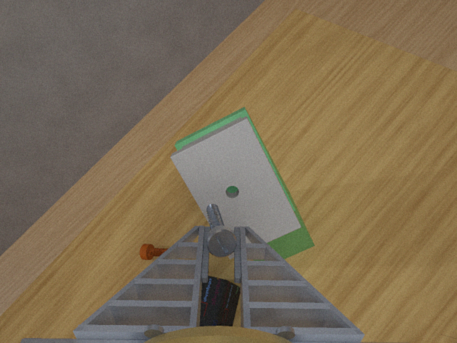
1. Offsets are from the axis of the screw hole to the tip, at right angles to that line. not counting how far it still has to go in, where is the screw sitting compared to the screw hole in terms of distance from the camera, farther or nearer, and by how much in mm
nearer, 4 mm
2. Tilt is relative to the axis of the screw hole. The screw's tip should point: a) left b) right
b
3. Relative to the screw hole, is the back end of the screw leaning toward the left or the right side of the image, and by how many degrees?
Toward the right side, 7 degrees
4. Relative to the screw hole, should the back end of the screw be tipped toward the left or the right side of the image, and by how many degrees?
Toward the left side, 7 degrees
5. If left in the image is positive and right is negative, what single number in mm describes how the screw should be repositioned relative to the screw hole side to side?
-10 mm
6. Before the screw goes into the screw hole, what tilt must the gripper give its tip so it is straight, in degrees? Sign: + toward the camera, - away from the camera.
+6°
